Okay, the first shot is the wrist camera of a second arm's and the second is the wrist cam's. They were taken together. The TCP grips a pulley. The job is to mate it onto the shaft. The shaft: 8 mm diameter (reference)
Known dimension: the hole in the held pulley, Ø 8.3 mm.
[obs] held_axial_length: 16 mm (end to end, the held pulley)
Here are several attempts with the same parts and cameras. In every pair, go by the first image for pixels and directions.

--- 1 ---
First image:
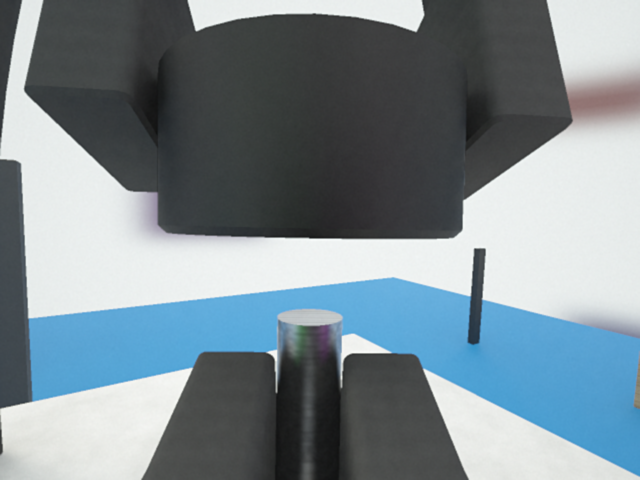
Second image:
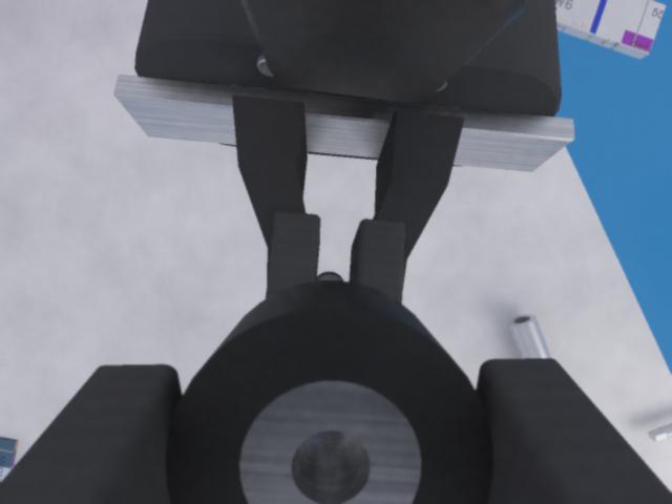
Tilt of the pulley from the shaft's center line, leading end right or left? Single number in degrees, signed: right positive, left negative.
0
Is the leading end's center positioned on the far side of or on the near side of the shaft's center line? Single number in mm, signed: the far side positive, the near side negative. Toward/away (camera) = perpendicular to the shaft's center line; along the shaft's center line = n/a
0
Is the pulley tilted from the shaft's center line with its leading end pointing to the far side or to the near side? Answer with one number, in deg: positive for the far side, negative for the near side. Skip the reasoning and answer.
0
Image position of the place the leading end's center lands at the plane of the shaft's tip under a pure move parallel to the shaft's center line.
[310, 316]

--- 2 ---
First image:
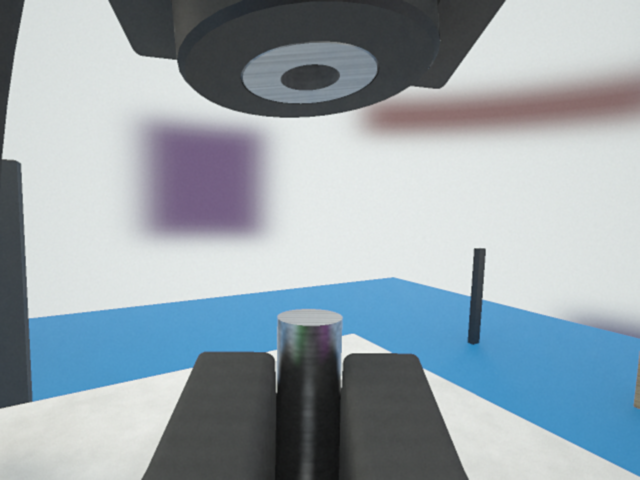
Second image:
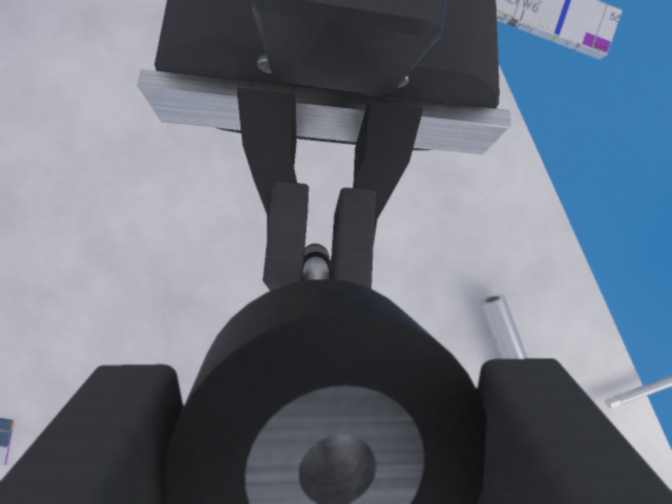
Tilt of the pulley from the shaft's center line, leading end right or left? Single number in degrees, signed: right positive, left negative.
6
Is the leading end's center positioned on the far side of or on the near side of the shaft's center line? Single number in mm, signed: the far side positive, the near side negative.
7
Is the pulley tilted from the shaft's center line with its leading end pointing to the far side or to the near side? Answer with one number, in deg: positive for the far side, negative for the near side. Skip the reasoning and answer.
-1
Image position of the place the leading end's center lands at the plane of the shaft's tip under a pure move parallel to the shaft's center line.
[306, 304]
